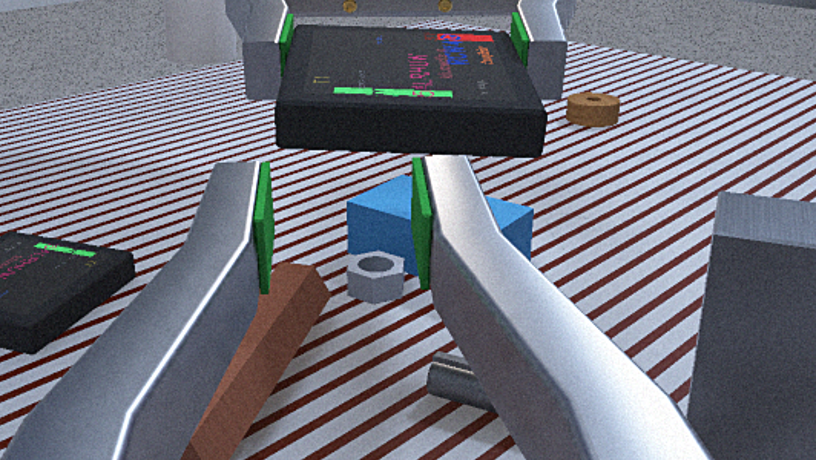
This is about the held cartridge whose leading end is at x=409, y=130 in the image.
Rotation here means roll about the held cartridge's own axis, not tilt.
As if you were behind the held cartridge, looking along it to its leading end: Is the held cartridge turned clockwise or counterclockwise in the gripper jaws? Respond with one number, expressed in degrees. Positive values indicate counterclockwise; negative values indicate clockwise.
3
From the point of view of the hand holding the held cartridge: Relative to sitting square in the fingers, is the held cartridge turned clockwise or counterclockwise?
Counterclockwise
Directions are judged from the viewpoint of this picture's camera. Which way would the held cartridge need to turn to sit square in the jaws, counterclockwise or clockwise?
Counterclockwise
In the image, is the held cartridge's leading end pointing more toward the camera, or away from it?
Toward
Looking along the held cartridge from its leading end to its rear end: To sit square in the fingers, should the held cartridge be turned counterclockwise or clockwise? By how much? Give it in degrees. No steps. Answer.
Counterclockwise, 3 degrees
